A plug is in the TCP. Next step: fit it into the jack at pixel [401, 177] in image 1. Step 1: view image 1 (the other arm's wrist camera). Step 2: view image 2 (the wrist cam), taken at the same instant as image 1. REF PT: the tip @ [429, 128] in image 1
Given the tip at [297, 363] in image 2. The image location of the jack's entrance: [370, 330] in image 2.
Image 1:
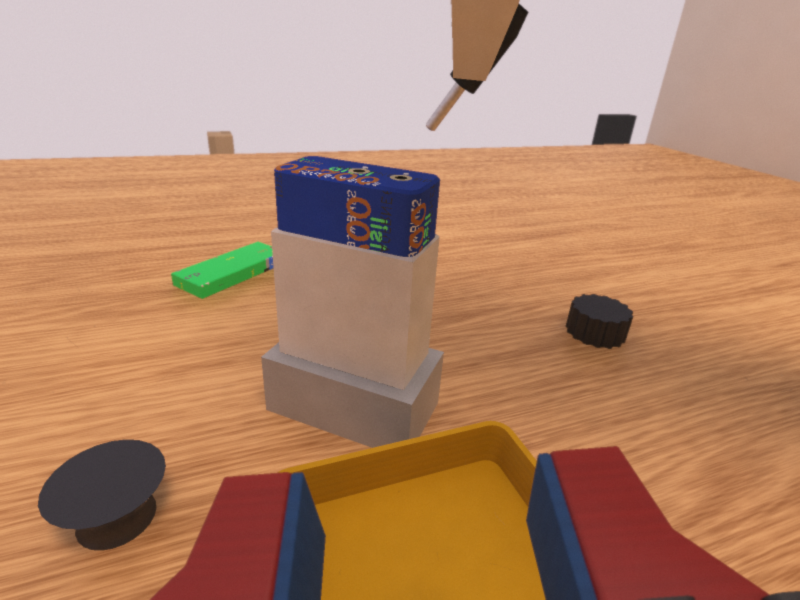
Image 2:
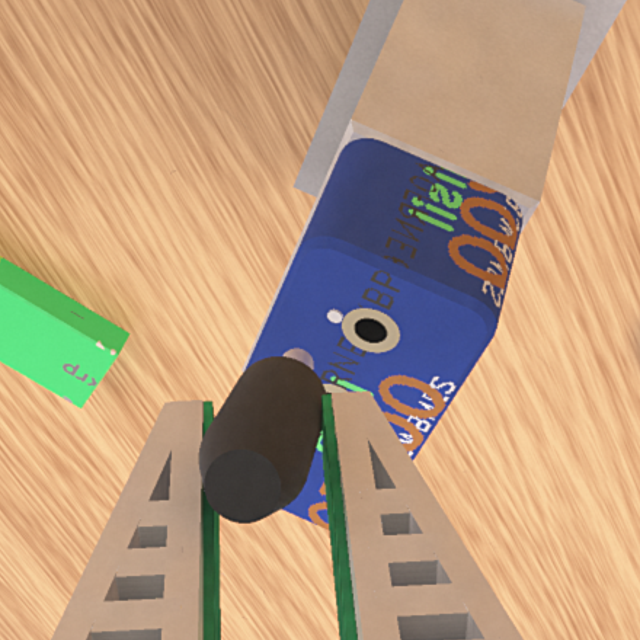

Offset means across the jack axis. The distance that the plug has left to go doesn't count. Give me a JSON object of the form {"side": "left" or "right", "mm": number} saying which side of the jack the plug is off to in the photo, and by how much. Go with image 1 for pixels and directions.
{"side": "right", "mm": 8.8}
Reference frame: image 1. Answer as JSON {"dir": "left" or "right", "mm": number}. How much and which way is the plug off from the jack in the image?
{"dir": "right", "mm": 8.8}
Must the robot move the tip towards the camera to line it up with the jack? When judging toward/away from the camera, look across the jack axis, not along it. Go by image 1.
yes
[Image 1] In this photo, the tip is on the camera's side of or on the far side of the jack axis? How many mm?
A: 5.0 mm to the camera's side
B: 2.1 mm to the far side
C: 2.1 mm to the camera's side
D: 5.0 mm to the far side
D
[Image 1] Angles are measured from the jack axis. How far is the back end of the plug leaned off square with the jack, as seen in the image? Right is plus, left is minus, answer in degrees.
32°
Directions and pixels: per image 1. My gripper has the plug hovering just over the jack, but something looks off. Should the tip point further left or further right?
Further right.
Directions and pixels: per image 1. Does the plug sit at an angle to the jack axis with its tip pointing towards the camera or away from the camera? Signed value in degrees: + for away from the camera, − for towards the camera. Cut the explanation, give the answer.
11
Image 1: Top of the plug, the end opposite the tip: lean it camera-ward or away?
Away
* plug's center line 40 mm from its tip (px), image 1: [508, 21]
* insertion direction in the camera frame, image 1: [-0.05, 0.88, 0.47]
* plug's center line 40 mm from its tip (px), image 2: [251, 467]
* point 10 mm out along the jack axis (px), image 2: [352, 383]
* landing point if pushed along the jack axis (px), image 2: [332, 275]
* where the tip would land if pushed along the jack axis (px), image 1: [425, 175]
